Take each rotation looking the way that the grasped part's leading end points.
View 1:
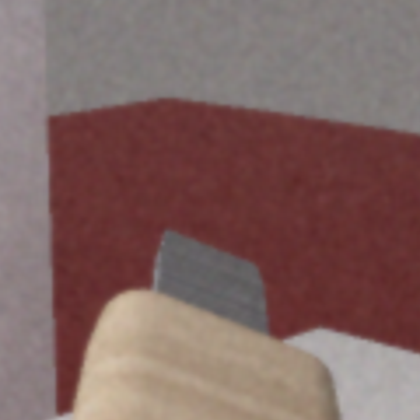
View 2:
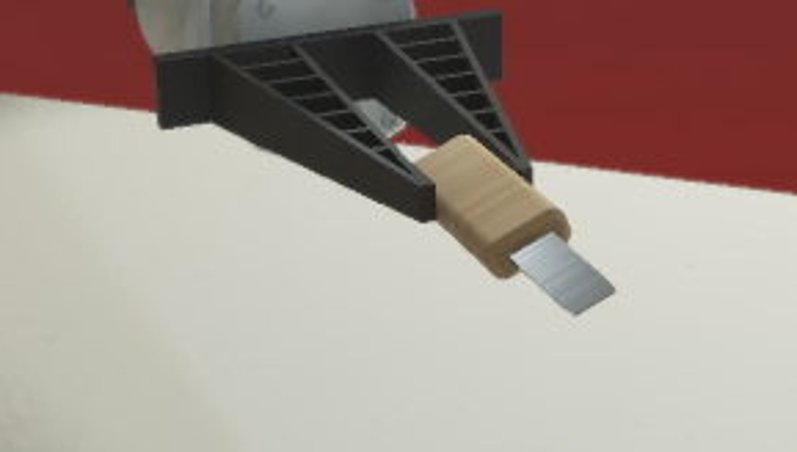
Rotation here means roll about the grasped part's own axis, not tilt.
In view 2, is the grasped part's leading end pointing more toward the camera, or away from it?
Toward
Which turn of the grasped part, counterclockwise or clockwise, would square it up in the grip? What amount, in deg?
Counterclockwise, 23°
